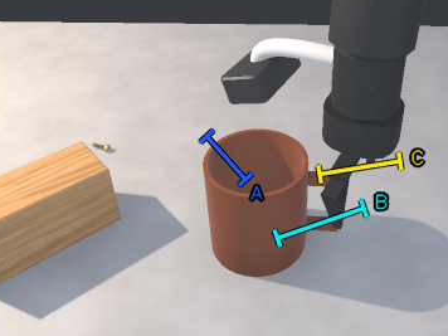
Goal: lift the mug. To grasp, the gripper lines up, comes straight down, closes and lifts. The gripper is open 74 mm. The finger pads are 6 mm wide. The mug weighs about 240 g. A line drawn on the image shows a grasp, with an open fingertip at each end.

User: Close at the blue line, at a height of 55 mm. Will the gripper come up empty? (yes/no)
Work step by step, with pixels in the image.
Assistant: Open fingertips: (206, 136) and (245, 179)
Way in: clear.
The fingers overlap it by 36 mm from their tips.
Width at the pads: 3 mm
Once gripped, the pads press on it head-on.
Weight: about 240 g
Center of mass: (264, 207), 44 mm horizontally from the middle of where it's gripped
The pads can hold that.
Answer: no
